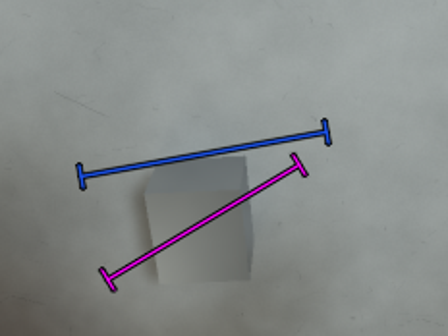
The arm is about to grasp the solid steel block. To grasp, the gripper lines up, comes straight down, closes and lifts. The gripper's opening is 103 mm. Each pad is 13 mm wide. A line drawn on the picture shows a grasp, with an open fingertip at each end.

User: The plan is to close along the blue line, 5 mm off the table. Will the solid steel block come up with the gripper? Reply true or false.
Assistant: false
